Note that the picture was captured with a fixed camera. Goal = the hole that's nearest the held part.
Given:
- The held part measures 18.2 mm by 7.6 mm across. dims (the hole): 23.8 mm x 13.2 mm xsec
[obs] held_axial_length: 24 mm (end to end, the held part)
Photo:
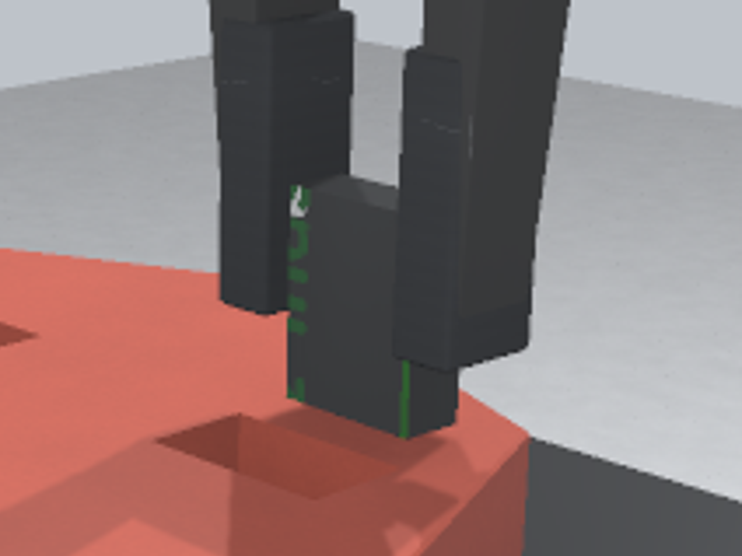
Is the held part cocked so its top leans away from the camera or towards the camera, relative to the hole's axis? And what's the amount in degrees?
0 degrees

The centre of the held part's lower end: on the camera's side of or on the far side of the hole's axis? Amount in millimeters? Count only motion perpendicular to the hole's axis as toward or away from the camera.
Far side, 10.8 mm

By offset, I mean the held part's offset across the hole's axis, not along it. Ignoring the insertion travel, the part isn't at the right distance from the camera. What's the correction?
Bring it closer to the camera.

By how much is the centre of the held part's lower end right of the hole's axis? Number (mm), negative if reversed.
9.9

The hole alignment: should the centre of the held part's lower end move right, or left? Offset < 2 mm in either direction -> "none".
Left

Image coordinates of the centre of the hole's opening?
(274,454)

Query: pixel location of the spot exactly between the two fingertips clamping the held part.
(367,325)

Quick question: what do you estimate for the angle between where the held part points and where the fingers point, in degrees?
0 degrees

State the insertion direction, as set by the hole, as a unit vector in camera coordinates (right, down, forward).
[0.01, 0.93, 0.37]

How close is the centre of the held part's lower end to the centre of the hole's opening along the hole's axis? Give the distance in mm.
1.4 mm

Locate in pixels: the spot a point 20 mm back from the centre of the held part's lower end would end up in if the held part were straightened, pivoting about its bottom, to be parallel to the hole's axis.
(376,230)

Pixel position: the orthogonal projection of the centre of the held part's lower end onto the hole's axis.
(275,442)

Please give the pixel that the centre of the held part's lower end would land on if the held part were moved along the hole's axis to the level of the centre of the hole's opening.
(369,422)

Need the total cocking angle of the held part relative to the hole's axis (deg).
0 degrees
